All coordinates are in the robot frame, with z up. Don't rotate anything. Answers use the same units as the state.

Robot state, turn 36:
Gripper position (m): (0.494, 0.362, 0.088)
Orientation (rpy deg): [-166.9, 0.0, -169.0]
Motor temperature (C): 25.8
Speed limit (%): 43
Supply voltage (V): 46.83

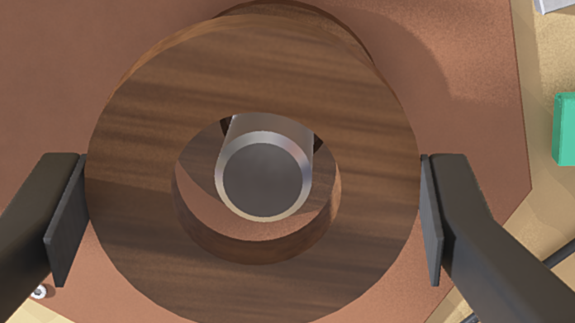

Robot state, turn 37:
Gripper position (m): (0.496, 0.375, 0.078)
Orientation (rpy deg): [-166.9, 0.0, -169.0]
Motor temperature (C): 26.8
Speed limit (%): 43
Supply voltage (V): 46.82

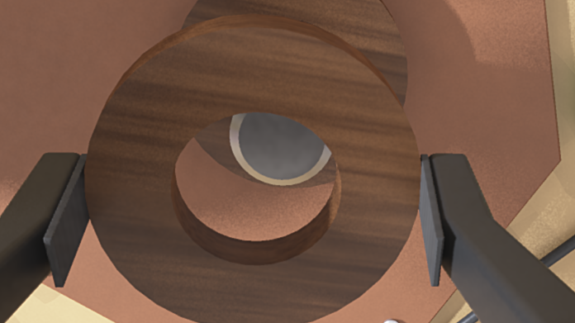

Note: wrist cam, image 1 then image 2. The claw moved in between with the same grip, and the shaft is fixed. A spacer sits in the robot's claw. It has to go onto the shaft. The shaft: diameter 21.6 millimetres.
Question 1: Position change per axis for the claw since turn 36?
(0.002, 0.013, -0.010)
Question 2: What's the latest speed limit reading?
43%
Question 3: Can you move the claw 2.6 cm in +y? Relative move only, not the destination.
(0.000, 0.026, 0.000)
